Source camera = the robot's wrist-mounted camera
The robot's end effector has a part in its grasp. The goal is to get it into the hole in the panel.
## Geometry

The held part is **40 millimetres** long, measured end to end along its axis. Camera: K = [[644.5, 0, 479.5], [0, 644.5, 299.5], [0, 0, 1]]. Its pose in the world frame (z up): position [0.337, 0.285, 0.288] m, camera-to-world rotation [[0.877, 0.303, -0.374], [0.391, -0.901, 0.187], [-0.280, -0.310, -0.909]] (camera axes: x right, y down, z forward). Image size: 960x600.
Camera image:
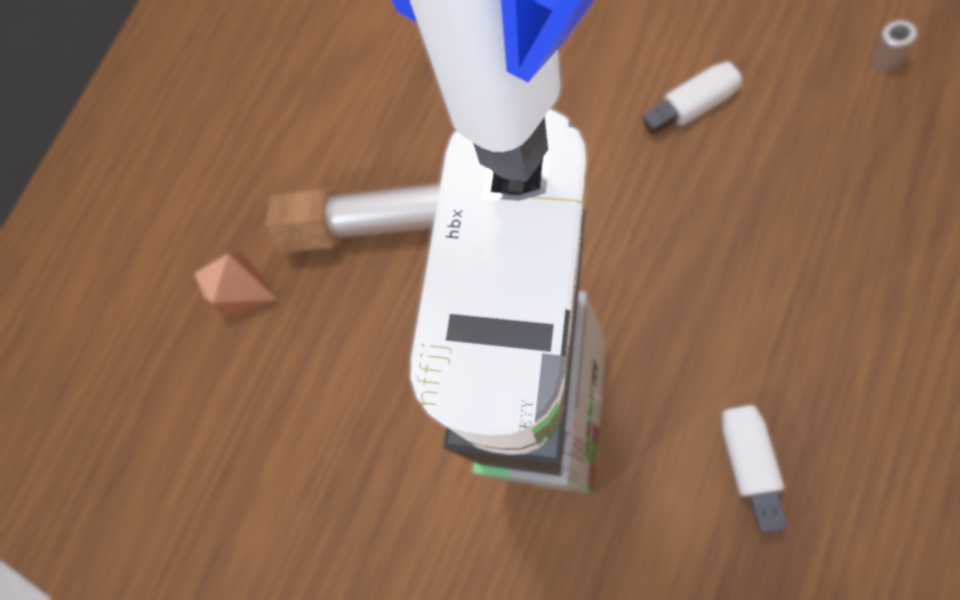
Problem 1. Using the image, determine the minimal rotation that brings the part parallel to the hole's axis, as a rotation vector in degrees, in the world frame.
[0, 2, 0]

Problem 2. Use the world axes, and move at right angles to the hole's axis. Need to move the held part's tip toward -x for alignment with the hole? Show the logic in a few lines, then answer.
Move to the right ≈ -0.2 mm, along [0.86, 0.49, -0.16]
Move away from the viewer ≈ 1.1 mm, along [-0.49, 0.87, 0.04]
x: -0.2 × 0.86 + 1.1 × -0.49 = -0.7 mm
Final answer: Yes

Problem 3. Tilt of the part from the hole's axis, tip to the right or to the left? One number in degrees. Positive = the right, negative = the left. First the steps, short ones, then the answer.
Tip at [516, 155]
20 mm back along its center line: [497, 61]
If it were straight, that would be at [504, 63]
The difference has a component of 6.8 px to the left
At about 8.98 px/mm, that's 6.8 / 8.98 = 0.8 mm
Its rear end leans asin(0.8 / 20) = 2° that way, so its tip points to the right
Final answer: 2

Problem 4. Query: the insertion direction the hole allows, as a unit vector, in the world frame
[-0.16, -0.05, -0.99]

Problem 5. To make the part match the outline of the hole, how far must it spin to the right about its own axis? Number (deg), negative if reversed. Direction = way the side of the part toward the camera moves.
28

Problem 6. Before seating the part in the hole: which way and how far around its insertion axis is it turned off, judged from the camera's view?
clockwise 28°

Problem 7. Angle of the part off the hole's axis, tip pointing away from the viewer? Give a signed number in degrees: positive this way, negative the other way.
-1

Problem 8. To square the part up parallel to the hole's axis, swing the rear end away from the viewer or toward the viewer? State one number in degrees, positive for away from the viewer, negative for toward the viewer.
-1

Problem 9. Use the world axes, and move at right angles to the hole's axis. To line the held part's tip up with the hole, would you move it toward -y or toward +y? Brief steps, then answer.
Move to the right ≈ -0.2 mm, along [0.86, 0.49, -0.16]
Move away from the viewer ≈ 1.1 mm, along [-0.49, 0.87, 0.04]
y: -0.2 × 0.49 + 1.1 × 0.87 = 0.9 mm
Final answer: +y

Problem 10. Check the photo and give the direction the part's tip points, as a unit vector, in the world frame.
[-0.12, -0.05, -0.99]

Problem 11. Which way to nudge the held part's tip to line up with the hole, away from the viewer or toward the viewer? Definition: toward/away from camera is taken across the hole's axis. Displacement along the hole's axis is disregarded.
Away
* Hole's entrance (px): [517, 170]
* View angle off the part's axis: 32°
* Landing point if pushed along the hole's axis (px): [519, 177]
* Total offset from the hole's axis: 1.2 mm
